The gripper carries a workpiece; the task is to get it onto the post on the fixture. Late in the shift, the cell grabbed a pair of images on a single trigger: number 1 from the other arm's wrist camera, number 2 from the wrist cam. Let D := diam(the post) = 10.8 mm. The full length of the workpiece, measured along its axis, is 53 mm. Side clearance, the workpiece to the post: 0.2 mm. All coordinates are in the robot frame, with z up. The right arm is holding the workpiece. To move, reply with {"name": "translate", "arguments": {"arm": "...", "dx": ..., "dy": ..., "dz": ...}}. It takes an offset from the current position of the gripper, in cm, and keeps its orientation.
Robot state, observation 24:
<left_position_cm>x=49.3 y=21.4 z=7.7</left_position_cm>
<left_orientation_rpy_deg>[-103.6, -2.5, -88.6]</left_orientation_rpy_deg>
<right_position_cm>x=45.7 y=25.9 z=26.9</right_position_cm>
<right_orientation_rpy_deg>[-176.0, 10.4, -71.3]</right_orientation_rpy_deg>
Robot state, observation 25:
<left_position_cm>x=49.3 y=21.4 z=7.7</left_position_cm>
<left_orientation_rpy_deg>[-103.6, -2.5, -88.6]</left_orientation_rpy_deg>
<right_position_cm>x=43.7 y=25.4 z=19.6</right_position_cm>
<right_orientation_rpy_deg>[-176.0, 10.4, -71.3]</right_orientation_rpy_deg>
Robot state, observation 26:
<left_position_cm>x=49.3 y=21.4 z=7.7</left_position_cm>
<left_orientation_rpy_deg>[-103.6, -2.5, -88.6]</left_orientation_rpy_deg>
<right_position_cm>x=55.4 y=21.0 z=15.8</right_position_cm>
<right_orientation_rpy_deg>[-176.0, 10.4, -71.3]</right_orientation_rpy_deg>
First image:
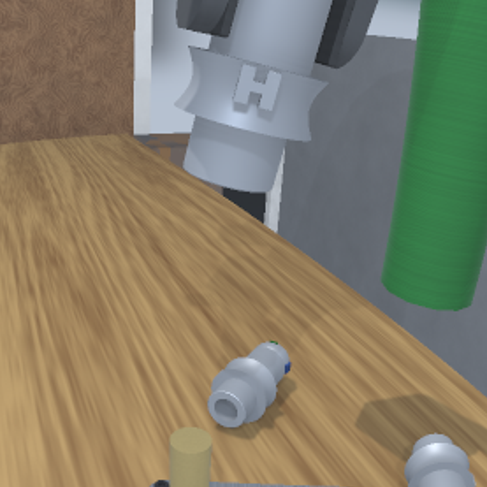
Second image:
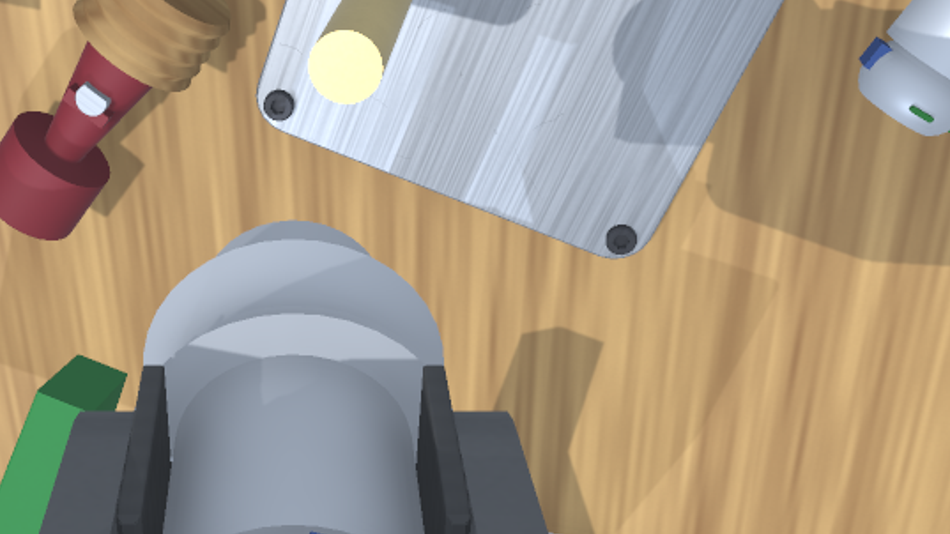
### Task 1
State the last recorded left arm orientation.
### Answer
[-103.6, -2.5, -88.6]
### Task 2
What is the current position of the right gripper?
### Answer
x=55.4 y=21.0 z=15.8
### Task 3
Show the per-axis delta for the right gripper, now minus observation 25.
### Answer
x=11.7 y=-4.4 z=-3.8
